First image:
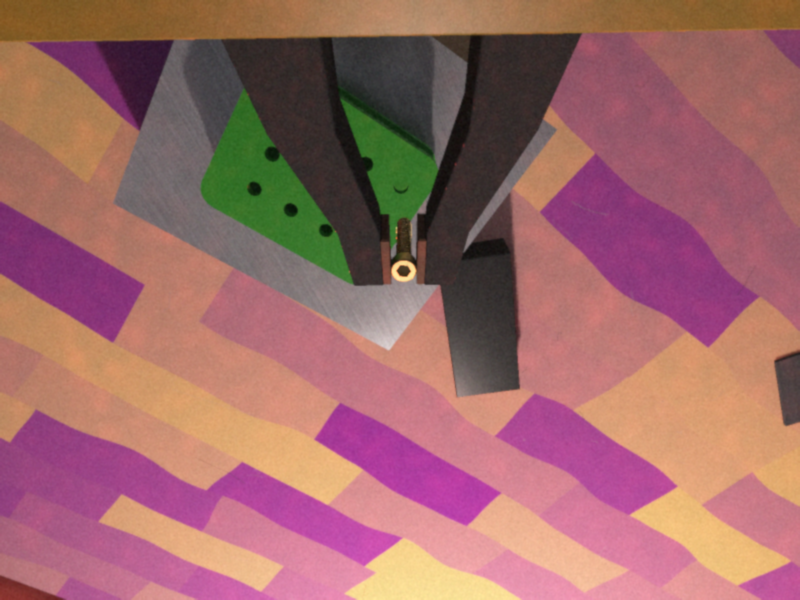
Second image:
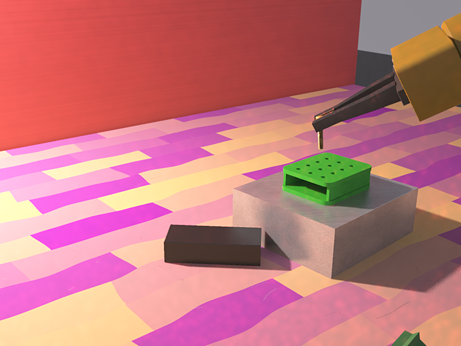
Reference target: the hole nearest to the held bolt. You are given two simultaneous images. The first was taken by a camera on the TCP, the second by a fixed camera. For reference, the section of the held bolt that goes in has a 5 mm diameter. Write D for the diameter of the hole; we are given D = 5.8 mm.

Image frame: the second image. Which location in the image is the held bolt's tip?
[320, 148]
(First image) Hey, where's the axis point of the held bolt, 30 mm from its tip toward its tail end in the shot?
[403, 267]
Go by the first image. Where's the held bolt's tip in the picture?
[404, 223]
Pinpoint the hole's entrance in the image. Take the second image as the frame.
[323, 177]
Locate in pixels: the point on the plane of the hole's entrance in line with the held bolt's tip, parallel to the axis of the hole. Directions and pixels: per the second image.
[319, 177]
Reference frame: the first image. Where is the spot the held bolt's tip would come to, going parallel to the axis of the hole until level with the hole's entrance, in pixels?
[403, 197]
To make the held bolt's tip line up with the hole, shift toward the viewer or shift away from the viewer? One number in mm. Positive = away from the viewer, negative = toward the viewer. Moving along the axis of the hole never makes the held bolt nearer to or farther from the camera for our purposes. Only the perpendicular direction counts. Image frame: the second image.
0.9
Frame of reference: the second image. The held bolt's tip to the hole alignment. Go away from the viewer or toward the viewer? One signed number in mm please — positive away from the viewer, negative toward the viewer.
0.9
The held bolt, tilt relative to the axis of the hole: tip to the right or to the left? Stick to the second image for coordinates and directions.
right
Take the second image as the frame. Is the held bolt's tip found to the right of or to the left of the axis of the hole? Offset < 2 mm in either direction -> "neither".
left
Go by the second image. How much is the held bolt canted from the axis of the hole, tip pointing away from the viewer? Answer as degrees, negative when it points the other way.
-1
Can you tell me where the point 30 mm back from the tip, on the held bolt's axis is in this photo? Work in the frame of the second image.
[320, 118]
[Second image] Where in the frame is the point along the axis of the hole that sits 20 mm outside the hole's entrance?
[325, 157]
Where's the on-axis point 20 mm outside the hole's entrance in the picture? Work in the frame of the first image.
[400, 202]
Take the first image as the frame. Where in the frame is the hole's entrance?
[400, 186]
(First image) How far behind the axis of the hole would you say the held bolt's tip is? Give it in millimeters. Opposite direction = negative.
4.5
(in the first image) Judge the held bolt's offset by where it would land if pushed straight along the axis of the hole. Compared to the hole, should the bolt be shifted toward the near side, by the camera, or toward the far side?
Toward the near side, 4.5 mm.
